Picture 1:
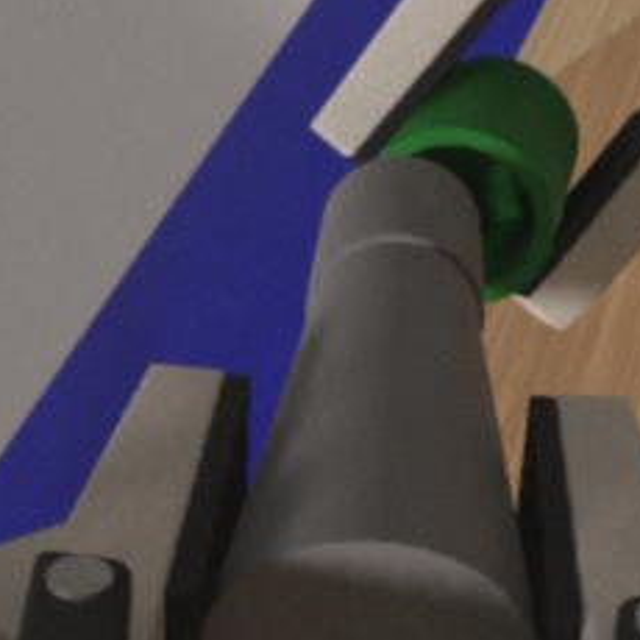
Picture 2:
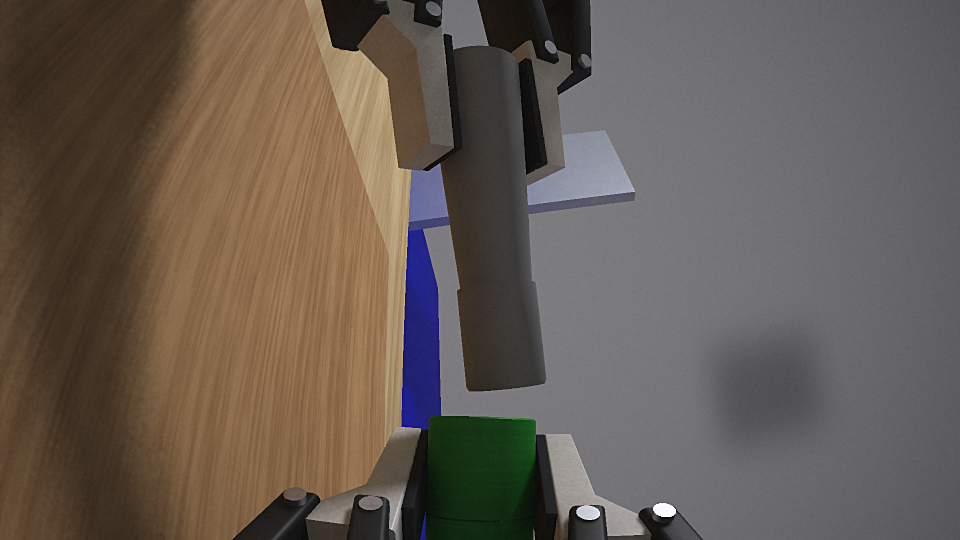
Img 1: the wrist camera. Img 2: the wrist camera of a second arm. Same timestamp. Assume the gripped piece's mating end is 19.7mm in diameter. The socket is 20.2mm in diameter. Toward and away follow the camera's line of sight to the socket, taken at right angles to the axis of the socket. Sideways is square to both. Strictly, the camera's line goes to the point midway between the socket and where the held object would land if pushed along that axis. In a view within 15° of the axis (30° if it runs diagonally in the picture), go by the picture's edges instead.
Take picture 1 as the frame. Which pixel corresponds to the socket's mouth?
[456, 220]
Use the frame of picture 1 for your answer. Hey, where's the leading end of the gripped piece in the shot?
[401, 226]
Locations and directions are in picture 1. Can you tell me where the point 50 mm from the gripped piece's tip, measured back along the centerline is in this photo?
[386, 433]
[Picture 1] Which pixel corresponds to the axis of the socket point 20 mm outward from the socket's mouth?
[425, 290]
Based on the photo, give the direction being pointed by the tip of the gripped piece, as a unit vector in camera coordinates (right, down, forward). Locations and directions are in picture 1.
[0.04, -0.22, 0.97]
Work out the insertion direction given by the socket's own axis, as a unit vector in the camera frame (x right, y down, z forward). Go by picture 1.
[0.22, -0.25, 0.94]
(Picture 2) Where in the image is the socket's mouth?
[482, 418]
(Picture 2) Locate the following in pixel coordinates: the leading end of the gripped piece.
[506, 387]
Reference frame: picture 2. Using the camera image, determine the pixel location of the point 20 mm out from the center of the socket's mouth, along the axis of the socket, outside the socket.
[484, 337]
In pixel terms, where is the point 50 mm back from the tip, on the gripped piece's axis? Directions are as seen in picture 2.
[486, 191]
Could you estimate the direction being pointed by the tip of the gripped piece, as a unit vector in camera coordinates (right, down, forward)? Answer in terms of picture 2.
[0.10, 0.98, -0.17]
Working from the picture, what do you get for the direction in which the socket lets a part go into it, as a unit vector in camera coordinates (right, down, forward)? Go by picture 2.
[-0.03, 0.95, -0.31]
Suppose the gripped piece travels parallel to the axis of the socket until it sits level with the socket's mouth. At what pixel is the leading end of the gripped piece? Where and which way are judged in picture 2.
[506, 419]
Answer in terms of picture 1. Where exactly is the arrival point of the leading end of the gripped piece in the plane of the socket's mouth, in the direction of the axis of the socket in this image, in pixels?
[414, 200]
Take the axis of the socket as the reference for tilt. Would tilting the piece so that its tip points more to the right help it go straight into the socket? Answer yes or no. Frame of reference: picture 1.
yes
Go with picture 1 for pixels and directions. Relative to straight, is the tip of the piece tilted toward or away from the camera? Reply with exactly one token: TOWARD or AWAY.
AWAY
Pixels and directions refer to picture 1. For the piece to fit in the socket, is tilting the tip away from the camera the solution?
No
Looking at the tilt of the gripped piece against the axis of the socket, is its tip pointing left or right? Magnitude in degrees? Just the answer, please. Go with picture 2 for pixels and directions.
right, 7°
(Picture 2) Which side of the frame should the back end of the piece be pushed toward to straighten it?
Right
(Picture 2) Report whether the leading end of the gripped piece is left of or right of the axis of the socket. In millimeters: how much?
right, 5.7 mm
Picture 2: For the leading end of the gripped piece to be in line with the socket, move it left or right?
left
